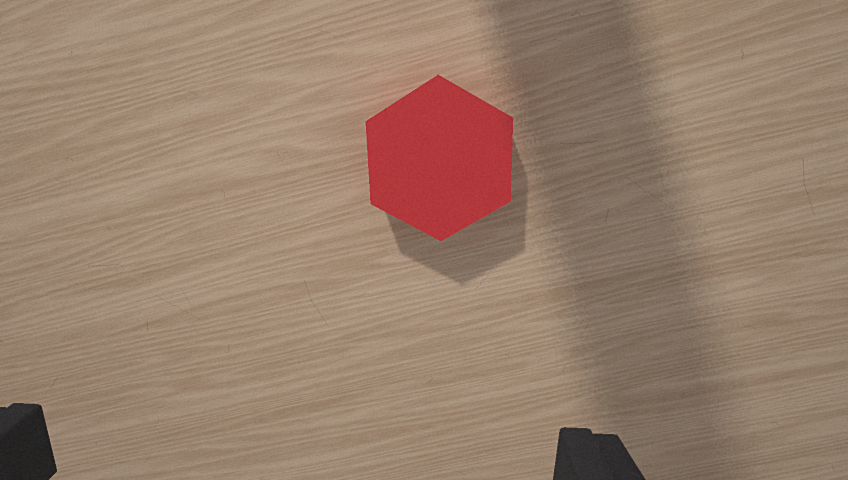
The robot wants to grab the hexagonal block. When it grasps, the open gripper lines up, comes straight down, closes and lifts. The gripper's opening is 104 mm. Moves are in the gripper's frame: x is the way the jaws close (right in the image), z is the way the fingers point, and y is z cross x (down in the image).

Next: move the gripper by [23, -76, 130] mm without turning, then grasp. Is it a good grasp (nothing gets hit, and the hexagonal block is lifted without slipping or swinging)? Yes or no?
No
